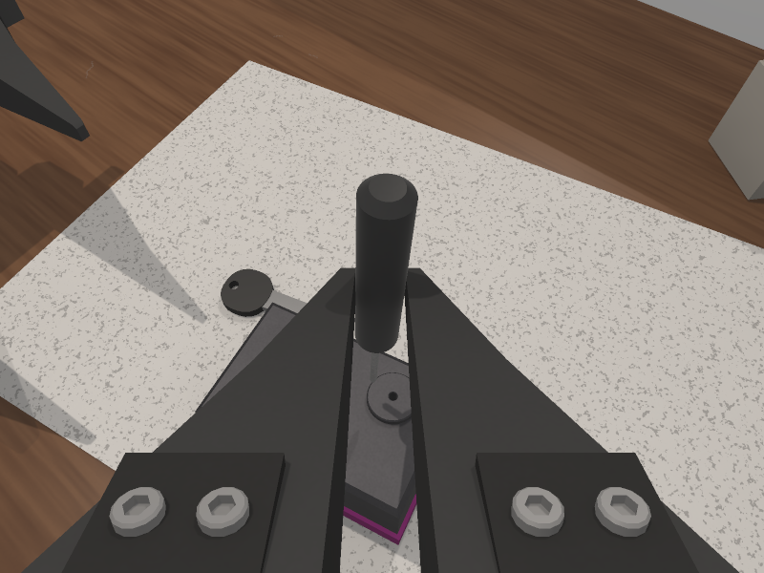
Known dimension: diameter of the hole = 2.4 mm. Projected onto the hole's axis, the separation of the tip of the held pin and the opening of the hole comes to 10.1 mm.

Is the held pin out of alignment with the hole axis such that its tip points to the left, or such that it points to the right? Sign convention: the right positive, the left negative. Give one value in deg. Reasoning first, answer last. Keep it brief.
Tip at (372, 382)
50 mm back along its center line: (380, 282)
If it were straight, that would be at (370, 283)
The difference has a component of 10.4 px to the right
At about 4.92 px/mm, that's 10.4 / 4.92 = 2.1 mm
Its upper end leans asin(2.1 / 50) = 2° that way, so its tip points to the left
=> -2
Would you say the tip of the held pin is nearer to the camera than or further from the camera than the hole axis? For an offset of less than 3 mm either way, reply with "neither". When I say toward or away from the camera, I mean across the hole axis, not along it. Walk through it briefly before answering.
Tip at (372, 382), hole at (393, 396)
Gap along the axis ≈ 10.1 mm
Pushed straight in, it lands at (373, 396)
Its miss has a component of 0.7 px nearer to the camera
Scale that way ≈ 3.22 px/mm
Offset = 0.7 / 3.22 = 0.2 mm
=> neither
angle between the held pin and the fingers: 62°
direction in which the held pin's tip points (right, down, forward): [-0.04, 0.54, 0.84]
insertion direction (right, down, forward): [0.00, 0.54, 0.84]
